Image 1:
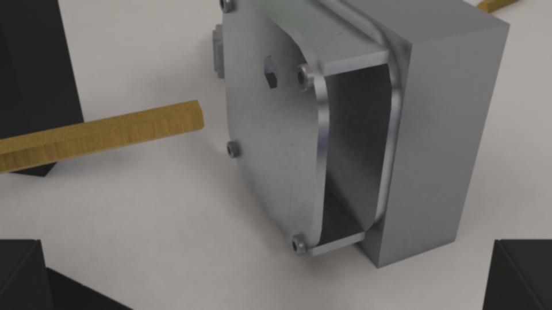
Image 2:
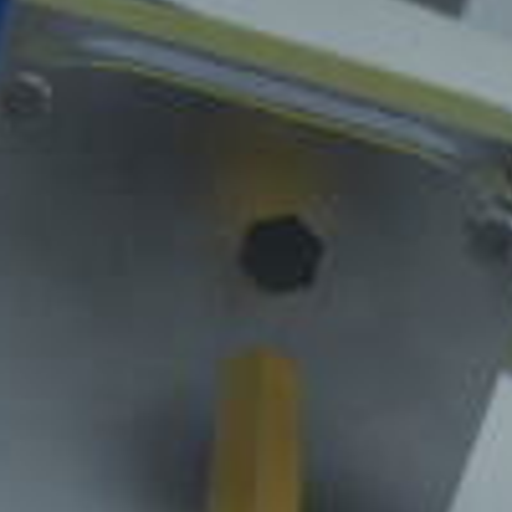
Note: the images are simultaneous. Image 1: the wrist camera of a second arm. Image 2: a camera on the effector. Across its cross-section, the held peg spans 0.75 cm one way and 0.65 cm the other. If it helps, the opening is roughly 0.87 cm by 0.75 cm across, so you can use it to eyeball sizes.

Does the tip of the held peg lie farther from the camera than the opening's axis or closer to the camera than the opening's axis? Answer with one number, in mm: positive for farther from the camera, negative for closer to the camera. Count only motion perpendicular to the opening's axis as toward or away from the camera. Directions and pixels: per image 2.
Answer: 7
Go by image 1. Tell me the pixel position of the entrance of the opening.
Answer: (270, 72)
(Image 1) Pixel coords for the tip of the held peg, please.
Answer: (199, 114)
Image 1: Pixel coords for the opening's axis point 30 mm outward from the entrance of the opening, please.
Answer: (145, 97)
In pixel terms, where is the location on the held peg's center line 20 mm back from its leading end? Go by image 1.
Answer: (112, 133)
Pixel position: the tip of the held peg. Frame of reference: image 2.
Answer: (258, 385)
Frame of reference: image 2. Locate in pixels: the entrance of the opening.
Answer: (280, 255)
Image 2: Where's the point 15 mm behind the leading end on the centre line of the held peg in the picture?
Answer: (255, 447)
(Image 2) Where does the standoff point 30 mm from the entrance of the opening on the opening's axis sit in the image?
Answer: (281, 352)
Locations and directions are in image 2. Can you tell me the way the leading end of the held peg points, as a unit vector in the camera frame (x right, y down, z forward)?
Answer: [0.02, -0.39, 0.92]
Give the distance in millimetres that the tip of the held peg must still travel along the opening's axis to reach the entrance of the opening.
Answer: 18 mm
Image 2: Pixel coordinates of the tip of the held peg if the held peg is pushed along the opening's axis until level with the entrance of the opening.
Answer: (260, 323)
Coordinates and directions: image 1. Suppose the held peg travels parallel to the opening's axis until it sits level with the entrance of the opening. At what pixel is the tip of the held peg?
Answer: (270, 99)
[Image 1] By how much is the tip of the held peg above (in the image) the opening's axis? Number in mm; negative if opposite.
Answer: -6
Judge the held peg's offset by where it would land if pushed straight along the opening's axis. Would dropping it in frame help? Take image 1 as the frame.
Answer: No
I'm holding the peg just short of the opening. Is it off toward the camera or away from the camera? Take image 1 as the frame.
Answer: It's off away from the camera.
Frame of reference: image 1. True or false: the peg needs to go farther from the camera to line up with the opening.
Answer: False
